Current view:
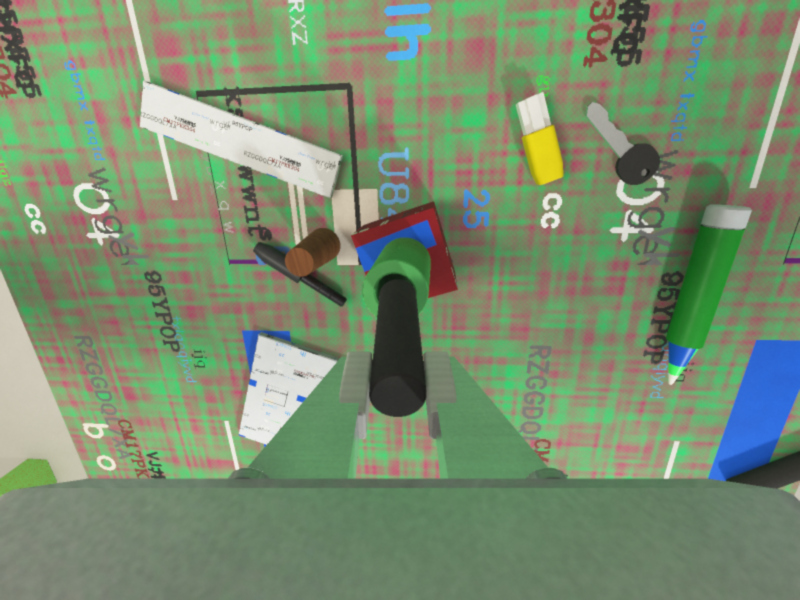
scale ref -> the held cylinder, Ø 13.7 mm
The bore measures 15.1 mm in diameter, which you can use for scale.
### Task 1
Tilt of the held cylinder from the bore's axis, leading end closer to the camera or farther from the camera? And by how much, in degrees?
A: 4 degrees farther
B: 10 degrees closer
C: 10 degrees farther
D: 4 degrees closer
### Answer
D

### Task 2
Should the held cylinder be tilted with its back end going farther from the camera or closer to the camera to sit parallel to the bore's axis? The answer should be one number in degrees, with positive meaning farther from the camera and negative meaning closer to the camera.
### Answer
-4

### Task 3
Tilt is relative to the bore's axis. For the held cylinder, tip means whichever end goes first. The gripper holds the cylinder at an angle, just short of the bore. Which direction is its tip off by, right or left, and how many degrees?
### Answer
Left, 7 degrees

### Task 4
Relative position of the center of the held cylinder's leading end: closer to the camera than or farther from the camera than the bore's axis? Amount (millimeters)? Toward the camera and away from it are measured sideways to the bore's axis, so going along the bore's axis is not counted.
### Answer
Closer, 0.5 mm

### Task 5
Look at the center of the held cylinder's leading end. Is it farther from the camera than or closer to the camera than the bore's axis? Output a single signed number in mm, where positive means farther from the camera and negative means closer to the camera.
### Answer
-0.5

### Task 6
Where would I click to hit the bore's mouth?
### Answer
(394, 293)

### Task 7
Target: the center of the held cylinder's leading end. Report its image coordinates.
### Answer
(397, 295)

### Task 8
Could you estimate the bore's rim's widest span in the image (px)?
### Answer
40 px

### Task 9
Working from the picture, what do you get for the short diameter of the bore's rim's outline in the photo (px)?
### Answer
37 px

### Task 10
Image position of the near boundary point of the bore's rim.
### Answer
(400, 274)

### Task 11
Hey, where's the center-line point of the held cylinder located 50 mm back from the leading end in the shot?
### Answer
(397, 381)

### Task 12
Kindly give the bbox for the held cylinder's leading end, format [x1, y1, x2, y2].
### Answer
[381, 280, 414, 310]

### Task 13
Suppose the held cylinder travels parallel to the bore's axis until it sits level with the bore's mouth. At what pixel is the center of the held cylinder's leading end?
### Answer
(398, 293)

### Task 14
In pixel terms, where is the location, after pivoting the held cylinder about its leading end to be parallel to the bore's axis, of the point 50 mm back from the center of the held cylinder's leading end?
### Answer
(377, 363)
